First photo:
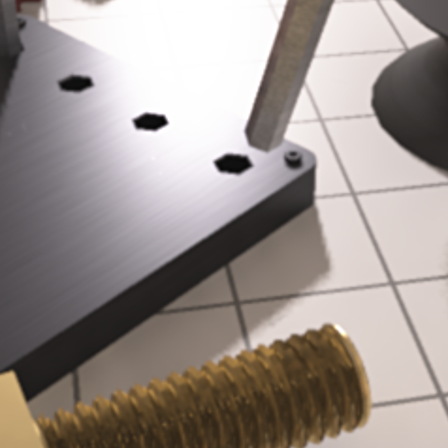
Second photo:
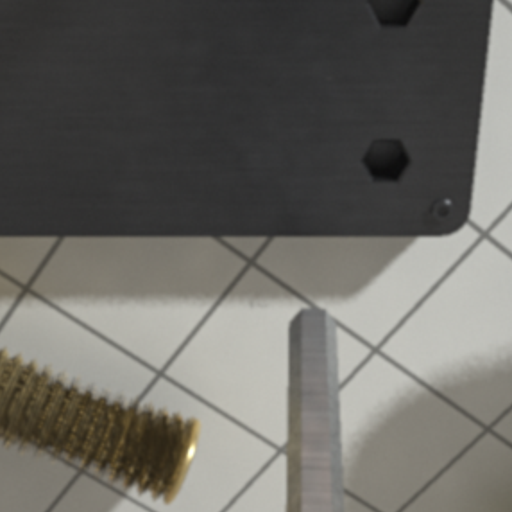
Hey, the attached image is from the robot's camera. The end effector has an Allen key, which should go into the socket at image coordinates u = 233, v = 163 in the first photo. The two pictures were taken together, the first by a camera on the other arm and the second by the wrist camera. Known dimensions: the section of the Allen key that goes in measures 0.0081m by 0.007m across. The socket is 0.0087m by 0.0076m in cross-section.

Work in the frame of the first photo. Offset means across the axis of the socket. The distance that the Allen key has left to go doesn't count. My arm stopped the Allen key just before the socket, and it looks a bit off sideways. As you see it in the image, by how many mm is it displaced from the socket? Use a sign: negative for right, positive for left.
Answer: -6.2 mm
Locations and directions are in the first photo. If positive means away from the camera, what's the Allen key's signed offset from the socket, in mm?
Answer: -24.2 mm
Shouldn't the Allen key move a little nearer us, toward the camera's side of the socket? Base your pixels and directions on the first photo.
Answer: No
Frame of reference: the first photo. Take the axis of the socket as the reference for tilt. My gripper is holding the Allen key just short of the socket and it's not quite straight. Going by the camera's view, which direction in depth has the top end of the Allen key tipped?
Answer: Toward the camera
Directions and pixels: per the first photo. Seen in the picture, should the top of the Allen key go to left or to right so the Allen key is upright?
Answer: left
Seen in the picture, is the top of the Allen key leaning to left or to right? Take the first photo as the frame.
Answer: right
